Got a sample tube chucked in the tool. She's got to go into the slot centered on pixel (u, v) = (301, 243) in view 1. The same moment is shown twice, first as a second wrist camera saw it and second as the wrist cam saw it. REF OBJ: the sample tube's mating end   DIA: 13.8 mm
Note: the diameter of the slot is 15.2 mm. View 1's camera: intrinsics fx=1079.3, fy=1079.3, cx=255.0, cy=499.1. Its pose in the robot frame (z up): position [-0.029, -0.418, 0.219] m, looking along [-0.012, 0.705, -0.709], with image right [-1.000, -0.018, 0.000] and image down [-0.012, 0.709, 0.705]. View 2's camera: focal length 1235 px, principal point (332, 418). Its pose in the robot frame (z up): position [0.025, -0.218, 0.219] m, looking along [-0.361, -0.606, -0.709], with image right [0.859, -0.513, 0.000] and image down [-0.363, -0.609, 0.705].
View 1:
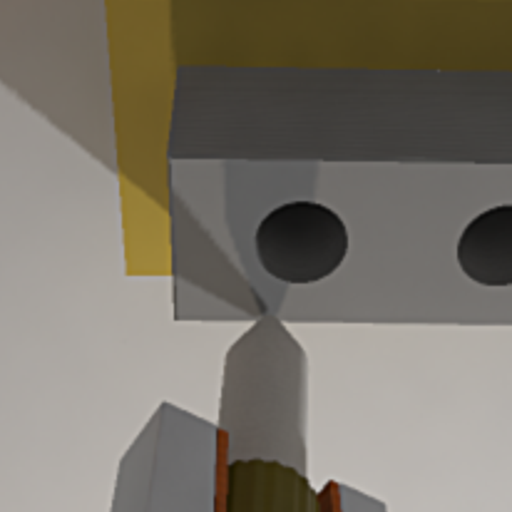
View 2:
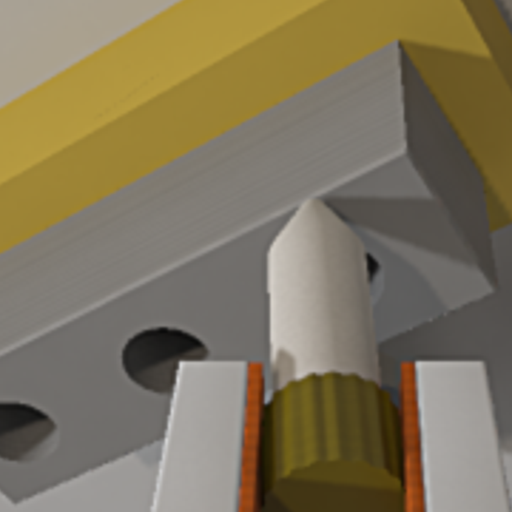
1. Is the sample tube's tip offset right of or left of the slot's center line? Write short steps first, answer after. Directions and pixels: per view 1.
Tip at (269, 323), slot at (301, 243)
Gap along the axis ≈ 1.4 mm
Pushed straight in, it lands at (269, 318)
Its miss has a component of 34.5 px left
Scale that way ≈ 5.97 px/mm
Offset = 34.5 / 5.97 = 5.8 mm
So: Left

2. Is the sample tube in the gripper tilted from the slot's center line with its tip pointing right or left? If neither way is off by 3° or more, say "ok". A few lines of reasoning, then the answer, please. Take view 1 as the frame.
Tip at (269, 323)
30 mm back along its center line: (262, 435)
If it were straight, that would be at (271, 439)
The difference has a component of 8.8 px left
At about 6.6 px/mm, that's 8.8 / 6.6 = 1.3 mm
Its tail end leans asin(1.3 / 30) = 2° that way, so its tip points right
So: ok

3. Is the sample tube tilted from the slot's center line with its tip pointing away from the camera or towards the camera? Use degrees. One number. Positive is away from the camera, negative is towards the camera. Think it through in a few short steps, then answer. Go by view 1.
If it were straight, the sample tube would be seen about 36° from end-on
It's seen about 34° from end-on
Its tail end leans 36 - 34 = 2° towards the camera, so its tip points away from the camera
So: 2

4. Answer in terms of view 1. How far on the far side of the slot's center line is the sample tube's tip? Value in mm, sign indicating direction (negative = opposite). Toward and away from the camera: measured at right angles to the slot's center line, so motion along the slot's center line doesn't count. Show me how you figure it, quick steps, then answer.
View 1: tip at (269, 323), slot at (301, 243)
View 2: tip at (313, 208), slot at (336, 282)
Let g be the gap along the axis, d the offset away from view 1's camera, and s the offset to the right in view 1
s ≈ -5.8 mm
In view 1 it looks 12.9 mm out along the axis: 0.52 g + 0.85 d + 0.03 s = 12.9
In view 2 it looks -11.0 mm out along the axis: 0.62 g - 0.65 d + 0.44 s = -11.0
Solving: g = 1.5 mm, d = 14.4 mm
So: 14.4
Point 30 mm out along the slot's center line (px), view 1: (307, 356)
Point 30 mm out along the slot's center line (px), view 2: (336, 415)
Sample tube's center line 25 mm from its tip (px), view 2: (321, 316)
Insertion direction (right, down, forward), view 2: [0.00, -0.71, 0.71]
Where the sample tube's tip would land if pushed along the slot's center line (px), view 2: (313, 202)

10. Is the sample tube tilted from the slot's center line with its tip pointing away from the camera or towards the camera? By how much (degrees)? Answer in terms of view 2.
0°
